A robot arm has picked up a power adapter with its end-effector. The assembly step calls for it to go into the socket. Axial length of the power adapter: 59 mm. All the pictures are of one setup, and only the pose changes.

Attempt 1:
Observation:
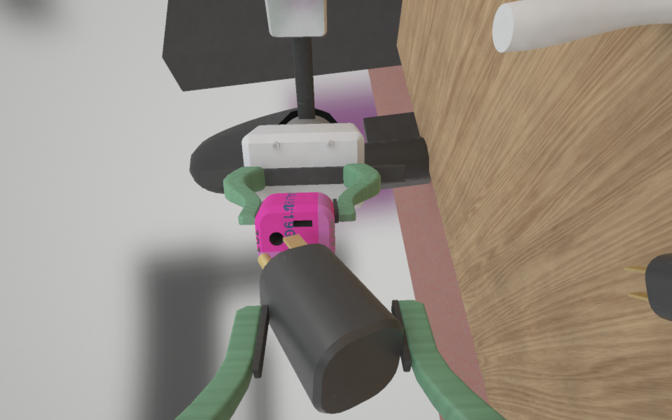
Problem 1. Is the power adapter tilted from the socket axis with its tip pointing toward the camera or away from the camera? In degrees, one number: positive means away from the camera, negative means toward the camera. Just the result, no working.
-1.7
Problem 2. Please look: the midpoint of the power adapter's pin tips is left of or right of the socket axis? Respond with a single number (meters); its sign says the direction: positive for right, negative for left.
-0.0036
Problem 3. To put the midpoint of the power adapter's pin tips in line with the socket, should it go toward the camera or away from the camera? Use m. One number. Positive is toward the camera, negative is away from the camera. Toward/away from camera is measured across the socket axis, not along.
0.0026
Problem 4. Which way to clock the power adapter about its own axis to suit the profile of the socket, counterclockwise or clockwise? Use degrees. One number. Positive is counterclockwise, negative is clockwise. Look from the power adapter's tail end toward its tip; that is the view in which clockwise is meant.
2.3
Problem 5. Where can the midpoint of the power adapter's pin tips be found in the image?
(278, 254)
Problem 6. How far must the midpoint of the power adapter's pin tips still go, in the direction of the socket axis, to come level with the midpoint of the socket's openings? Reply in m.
0.0107 m

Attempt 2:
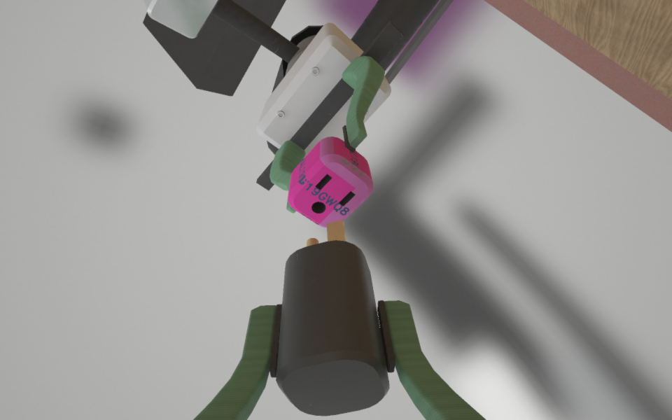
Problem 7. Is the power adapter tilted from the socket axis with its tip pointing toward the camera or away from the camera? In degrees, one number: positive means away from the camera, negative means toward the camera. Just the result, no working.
-2.4
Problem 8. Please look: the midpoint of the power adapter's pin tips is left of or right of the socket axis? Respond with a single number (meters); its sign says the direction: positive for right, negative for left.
-0.0006
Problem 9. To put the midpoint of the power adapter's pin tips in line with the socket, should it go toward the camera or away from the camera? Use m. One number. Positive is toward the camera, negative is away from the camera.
0.0061
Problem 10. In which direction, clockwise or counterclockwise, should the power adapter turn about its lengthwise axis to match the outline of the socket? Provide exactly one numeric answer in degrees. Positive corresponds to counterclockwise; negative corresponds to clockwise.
33.0
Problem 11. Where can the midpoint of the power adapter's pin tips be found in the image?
(327, 237)
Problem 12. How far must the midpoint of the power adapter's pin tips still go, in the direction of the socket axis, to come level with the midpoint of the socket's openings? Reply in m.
0.0185 m

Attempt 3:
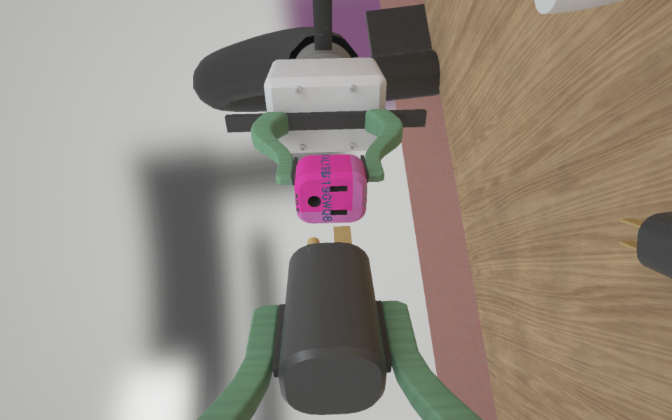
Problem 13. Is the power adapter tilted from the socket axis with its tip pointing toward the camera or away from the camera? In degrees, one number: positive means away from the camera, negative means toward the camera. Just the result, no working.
0.0
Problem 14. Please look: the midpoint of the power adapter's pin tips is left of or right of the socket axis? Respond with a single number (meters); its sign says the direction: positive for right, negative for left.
0.0000
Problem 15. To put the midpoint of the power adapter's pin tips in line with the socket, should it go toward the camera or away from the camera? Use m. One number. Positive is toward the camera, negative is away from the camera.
0.0000
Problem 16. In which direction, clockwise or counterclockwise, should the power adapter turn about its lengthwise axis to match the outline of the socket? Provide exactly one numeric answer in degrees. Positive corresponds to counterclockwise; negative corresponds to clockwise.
0.0
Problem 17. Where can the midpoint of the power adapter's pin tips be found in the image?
(328, 240)
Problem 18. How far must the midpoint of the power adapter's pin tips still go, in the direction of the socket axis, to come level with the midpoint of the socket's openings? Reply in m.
0.0280 m

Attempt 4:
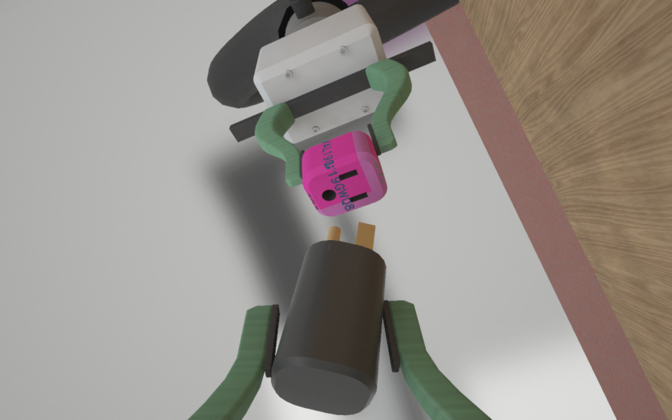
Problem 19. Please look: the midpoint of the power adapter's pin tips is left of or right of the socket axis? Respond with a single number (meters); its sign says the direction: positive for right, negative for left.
0.0008
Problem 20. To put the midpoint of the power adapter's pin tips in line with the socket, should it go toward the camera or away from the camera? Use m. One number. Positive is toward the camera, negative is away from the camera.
0.0046
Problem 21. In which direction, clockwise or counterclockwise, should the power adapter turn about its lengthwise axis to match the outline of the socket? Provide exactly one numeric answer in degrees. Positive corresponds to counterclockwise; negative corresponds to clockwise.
30.3
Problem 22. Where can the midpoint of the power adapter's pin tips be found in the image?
(350, 233)
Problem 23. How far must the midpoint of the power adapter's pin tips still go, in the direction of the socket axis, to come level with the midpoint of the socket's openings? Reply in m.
0.0209 m

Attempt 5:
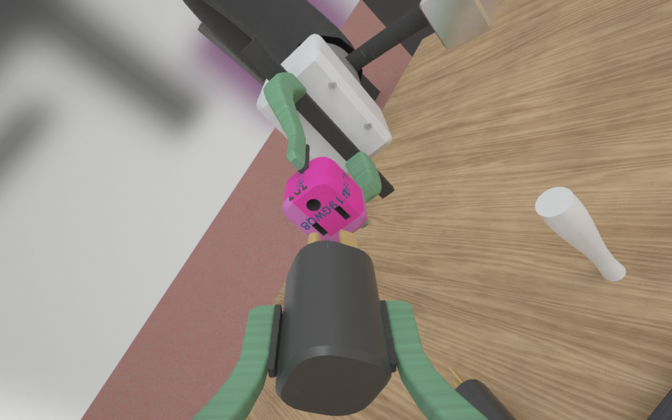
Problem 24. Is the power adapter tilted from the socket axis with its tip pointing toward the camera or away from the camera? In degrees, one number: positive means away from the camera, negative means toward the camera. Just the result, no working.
0.0
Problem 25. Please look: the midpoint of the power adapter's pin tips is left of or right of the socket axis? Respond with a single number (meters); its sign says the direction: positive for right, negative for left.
0.0020
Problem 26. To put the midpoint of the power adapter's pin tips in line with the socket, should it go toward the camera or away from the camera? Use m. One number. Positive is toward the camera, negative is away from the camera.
0.0022
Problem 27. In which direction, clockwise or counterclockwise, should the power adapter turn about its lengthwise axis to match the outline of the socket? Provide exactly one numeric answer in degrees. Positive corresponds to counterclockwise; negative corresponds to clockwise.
-26.7
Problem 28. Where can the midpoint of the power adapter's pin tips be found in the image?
(328, 240)
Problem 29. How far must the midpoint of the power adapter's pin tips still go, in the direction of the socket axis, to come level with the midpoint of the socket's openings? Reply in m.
0.0151 m
